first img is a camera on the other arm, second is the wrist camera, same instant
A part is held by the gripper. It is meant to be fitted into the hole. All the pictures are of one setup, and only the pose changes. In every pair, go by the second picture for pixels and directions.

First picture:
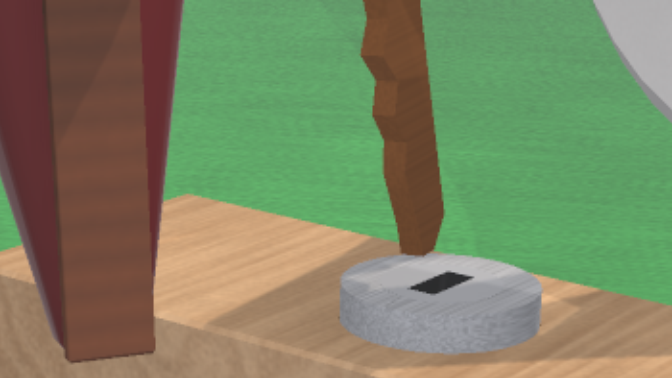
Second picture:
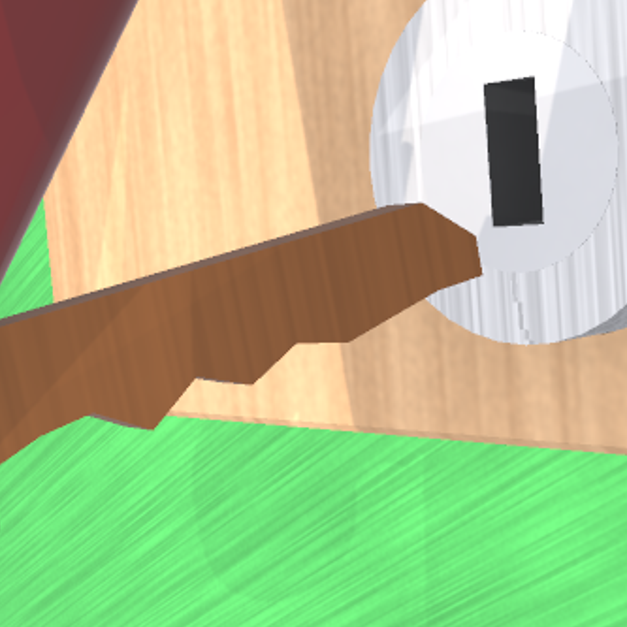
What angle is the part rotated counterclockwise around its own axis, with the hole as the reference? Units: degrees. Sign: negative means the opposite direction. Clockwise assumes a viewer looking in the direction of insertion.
0
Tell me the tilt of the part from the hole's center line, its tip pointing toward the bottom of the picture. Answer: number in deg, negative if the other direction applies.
-7
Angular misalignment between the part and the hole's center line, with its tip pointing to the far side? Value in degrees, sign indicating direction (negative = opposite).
-6
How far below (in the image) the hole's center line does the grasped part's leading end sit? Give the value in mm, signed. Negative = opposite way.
5.2
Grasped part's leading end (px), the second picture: (461, 256)
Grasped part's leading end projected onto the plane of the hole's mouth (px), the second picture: (523, 246)

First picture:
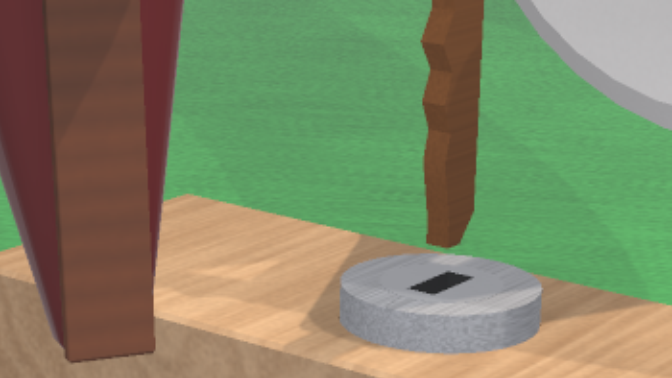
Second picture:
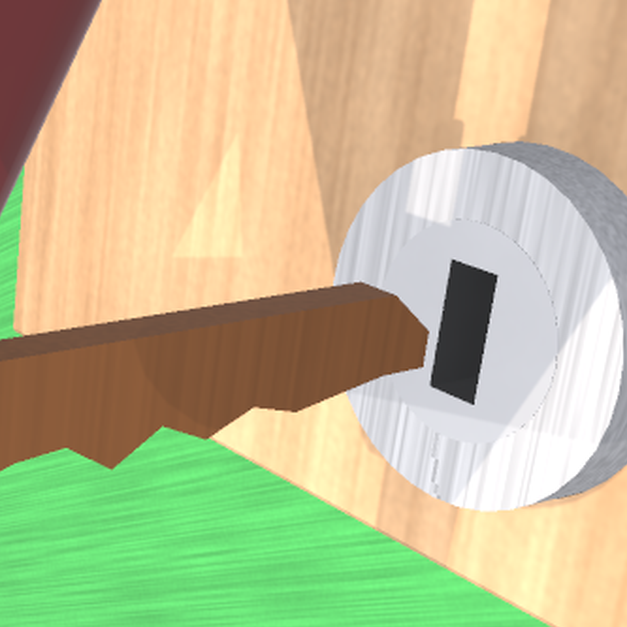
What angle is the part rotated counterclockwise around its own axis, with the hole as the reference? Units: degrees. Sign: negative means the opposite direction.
0
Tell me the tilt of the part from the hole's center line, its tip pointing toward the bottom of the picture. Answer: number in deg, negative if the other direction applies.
0
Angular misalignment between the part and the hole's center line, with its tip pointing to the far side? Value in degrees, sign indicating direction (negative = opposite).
0
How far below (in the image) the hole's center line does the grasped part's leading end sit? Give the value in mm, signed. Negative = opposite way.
0.0
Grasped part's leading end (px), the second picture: (408, 342)
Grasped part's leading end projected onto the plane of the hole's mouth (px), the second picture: (463, 332)

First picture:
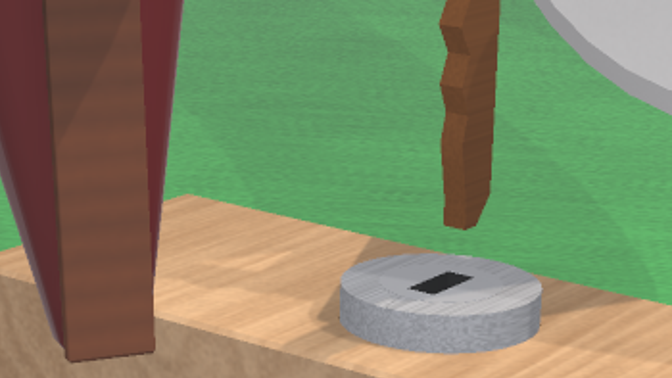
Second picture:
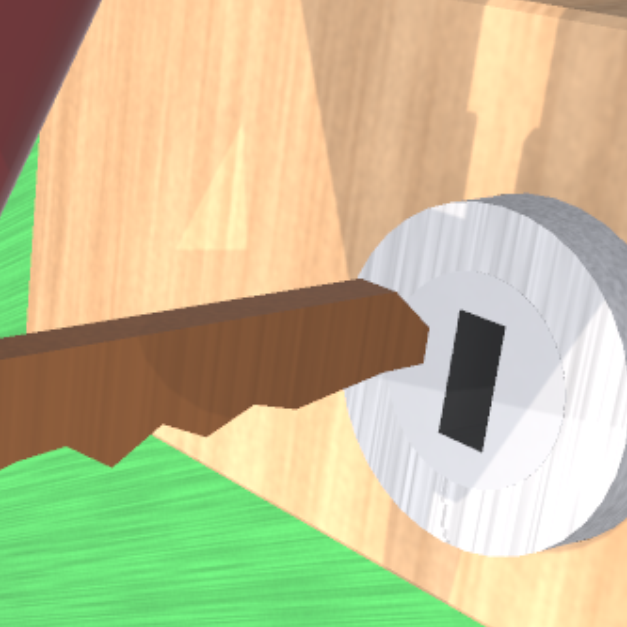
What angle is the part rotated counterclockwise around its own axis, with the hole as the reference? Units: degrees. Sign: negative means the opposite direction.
0
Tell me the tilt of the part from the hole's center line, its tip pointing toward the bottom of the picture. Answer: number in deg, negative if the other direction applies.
0
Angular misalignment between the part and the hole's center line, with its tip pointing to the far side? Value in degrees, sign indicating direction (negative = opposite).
0
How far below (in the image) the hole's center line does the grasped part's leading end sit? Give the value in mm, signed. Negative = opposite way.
-3.2
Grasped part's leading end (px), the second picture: (408, 338)
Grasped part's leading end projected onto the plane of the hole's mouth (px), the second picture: (478, 325)
